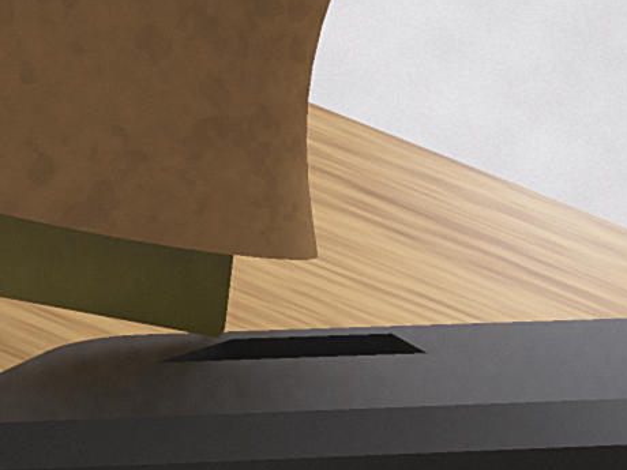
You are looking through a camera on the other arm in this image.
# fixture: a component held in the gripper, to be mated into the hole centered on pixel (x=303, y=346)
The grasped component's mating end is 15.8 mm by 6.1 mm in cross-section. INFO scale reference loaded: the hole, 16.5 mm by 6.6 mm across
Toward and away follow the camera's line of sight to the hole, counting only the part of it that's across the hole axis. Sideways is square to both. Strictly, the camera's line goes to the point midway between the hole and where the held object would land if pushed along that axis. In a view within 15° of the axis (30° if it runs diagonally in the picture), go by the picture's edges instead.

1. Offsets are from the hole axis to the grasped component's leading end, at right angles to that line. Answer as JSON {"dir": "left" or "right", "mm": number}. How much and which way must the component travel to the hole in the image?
{"dir": "right", "mm": 11}

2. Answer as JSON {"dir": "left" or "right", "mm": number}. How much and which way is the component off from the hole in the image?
{"dir": "left", "mm": 11}

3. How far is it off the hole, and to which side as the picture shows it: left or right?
11 mm to the left

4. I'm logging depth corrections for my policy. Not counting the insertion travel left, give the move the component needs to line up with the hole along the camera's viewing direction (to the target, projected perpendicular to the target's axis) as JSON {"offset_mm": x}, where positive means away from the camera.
{"offset_mm": -7}

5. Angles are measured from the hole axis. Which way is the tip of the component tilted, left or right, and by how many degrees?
Left, 13 degrees

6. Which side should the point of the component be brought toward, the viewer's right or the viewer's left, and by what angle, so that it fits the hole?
The viewer's right, 13°

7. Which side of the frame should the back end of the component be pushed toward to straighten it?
Left
